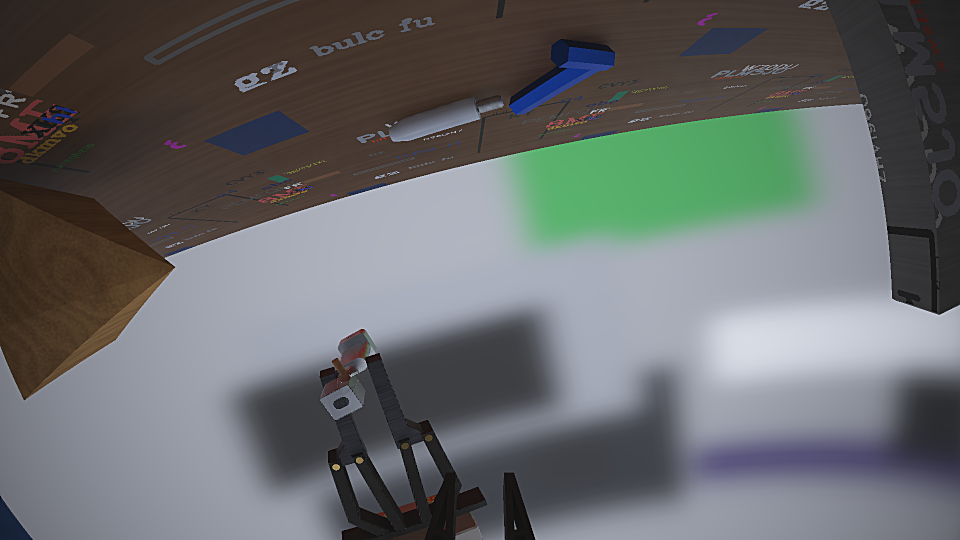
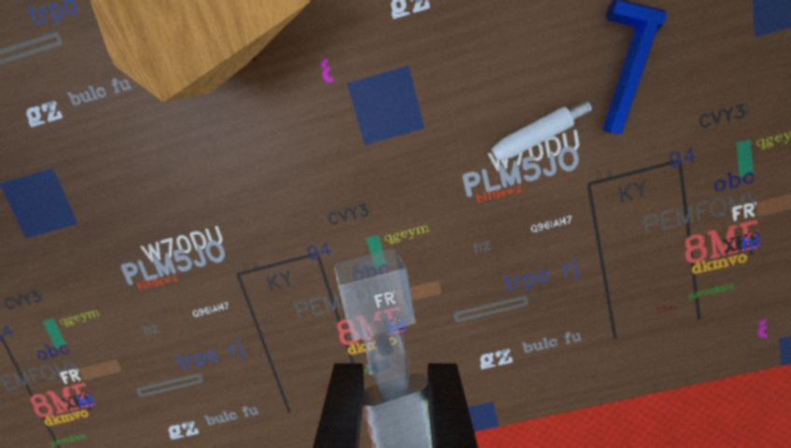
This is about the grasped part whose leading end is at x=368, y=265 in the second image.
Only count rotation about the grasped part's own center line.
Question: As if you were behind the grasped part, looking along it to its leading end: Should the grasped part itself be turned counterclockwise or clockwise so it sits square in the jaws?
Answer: Counterclockwise
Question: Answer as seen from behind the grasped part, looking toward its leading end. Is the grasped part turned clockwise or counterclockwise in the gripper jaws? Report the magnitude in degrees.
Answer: 15 degrees clockwise
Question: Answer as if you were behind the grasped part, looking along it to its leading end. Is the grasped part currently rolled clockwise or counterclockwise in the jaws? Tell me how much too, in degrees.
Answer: 15 degrees clockwise
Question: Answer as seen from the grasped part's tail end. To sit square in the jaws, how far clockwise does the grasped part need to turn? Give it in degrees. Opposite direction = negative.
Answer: -15
